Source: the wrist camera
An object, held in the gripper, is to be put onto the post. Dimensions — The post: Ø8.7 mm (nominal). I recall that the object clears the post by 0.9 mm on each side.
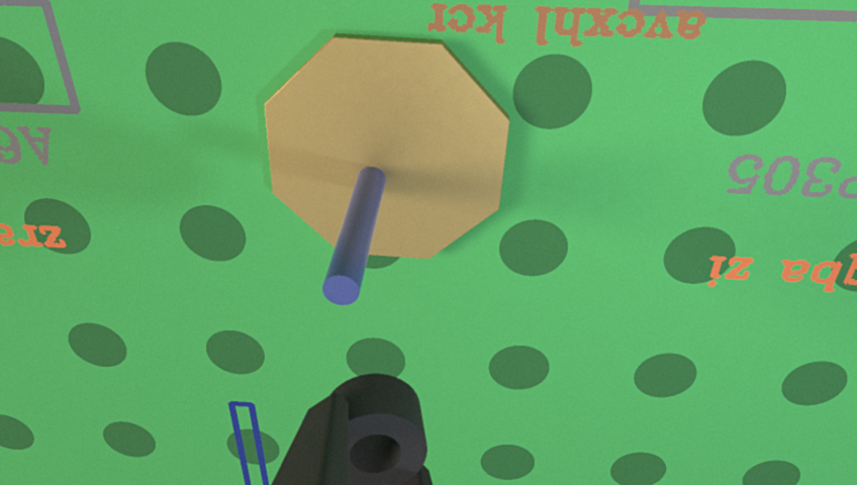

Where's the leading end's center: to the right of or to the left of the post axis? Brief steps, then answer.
Leading end at (372, 411), post at (340, 290)
Gap along the axis ≈ 21.6 mm
Pushed straight on, it lands at (383, 343)
Its miss has a component of 53.2 px to the right
Scale that way ≈ 4.24 px/mm
Offset = 53.2 / 4.24 = 12.5 mm
So: Right

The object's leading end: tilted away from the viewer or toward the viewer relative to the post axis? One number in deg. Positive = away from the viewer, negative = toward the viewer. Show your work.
Leading end at (372, 411)
10 mm back along its center line: (374, 445)
If it were straight, that would be at (365, 448)
The difference has a component of 4.3 px toward the viewer
At about 3.28 px/mm, that's 4.3 / 3.28 = 1.3 mm
Its back end leans asin(1.3 / 10) = 7° that way, so its leading end points away from the viewer
So: 7

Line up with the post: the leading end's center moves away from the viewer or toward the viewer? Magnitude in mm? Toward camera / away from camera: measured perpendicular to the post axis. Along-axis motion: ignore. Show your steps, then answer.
Leading end at (372, 411), post at (340, 290)
Gap along the axis ≈ 21.6 mm
Pushed straight on, it lands at (383, 343)
Its miss has a component of 42.7 px away from the viewer
Scale that way ≈ 3.23 px/mm
Offset = 42.7 / 3.23 = 13.2 mm
So: Toward, 13.2 mm

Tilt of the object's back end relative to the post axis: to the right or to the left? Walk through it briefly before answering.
Leading end at (372, 411)
10 mm back along its center line: (374, 445)
If it were straight, that would be at (365, 448)
The difference has a component of 7.9 px to the right
At about 4.93 px/mm, that's 7.9 / 4.93 = 1.6 mm
Its back end leans asin(1.6 / 10) = 9° that way, so its leading end points to the left
So: Right
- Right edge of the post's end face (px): (359, 294)
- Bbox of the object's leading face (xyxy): [323, 372, 420, 447]
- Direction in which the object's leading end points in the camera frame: [-0.12, -0.45, 0.88]
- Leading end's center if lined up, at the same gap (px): (322, 355)
